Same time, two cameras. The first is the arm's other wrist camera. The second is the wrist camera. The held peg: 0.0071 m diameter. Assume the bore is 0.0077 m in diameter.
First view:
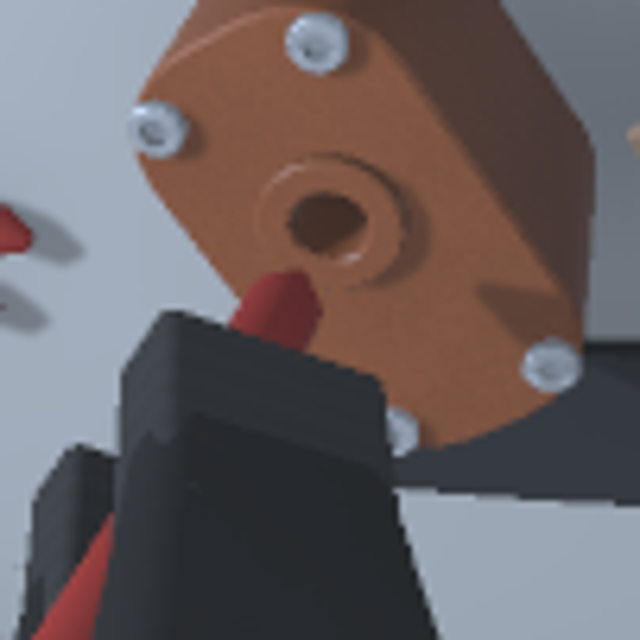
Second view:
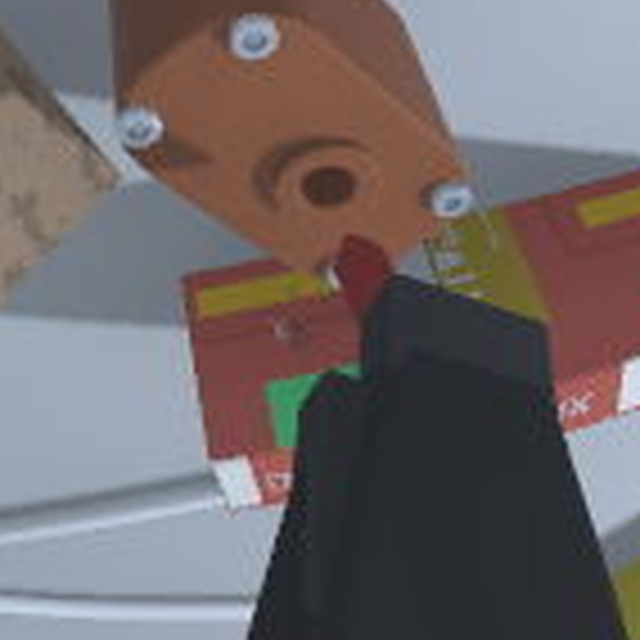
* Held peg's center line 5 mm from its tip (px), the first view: (281, 310)
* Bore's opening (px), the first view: (329, 228)
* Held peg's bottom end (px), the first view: (298, 279)
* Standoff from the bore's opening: 9.6 mm
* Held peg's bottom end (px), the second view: (350, 240)
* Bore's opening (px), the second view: (327, 188)
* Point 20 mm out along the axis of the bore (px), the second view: (359, 300)
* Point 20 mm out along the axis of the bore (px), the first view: (285, 350)
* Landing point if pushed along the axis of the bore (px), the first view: (318, 224)
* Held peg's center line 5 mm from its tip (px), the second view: (362, 267)
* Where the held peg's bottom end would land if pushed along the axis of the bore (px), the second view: (335, 189)
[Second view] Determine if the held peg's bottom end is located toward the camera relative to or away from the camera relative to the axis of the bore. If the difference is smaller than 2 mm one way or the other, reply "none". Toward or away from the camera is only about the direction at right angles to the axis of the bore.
none
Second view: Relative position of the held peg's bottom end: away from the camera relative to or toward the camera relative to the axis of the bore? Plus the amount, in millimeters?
0.5 mm away
